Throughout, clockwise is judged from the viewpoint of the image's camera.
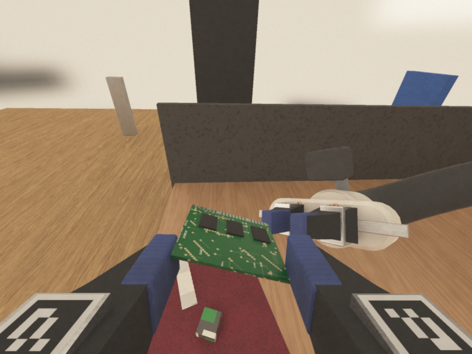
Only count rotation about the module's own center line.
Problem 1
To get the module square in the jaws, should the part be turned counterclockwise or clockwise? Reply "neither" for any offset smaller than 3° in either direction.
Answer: Counterclockwise
